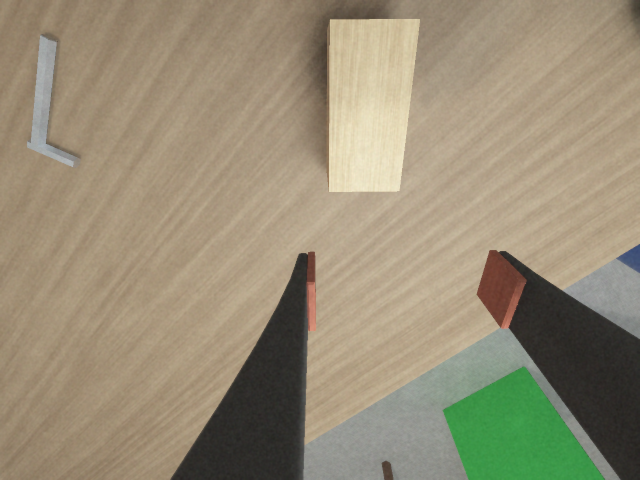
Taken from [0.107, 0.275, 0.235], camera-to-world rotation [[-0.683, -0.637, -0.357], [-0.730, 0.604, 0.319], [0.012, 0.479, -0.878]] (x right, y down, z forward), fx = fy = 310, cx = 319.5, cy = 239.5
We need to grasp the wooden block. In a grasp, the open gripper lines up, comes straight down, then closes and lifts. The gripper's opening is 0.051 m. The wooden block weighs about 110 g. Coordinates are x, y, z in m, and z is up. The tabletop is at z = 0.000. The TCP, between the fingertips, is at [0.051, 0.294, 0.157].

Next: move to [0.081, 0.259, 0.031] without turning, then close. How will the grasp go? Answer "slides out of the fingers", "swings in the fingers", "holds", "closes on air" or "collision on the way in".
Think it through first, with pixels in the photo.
Open fingertips: [323, 86] and [410, 86]
Their height above the table: 0.031 m
Way in: clear.
The fingers overlap it by 0.016 m from their tips.
Width at the pads: 0.044 m
Once gripped, the pads press on it head-on.
Weight: about 110 g
Center of mass: [363, 111], 0.014 m horizontally from the middle of where it's gripped
The pads can hold that.
Answer: holds

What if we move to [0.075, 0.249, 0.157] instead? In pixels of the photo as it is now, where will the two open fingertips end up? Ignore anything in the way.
[383, 100] and [603, 98]

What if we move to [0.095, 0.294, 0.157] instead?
[195, 169] and [395, 168]

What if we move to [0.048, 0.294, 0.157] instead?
[321, 279] and [485, 277]

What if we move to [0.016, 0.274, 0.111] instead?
[400, 237] and [511, 236]
